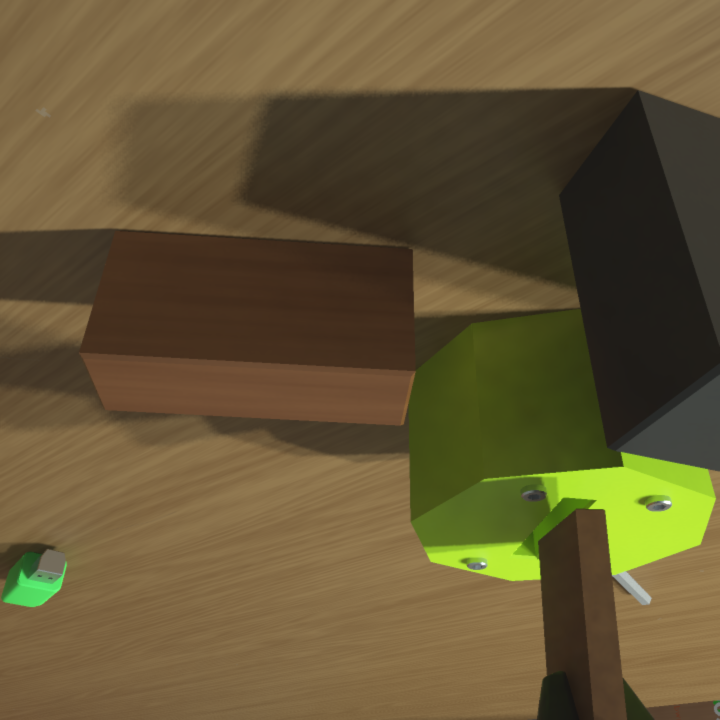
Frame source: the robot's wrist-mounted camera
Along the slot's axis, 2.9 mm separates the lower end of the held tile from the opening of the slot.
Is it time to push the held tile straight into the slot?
No. Swing the held tile's tail end 3° right and 11° towards the camera, pivoting on its leading end. Roll it 9° clockwise, as seen from its tail end. Shift the held tile 3.4 mm left and 9.3 mm away from the camera. Then push it straight in.

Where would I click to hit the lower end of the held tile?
(568, 526)

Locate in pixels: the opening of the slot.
(549, 531)

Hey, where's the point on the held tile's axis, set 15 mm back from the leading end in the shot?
(575, 617)

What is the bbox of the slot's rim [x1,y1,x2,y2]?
[512, 498, 593, 558]

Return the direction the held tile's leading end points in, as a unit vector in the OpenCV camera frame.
[0.03, -0.92, 0.40]

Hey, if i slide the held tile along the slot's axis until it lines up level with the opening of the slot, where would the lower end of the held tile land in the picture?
(565, 510)

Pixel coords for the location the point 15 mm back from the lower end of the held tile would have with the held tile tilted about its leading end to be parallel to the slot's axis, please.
(580, 614)
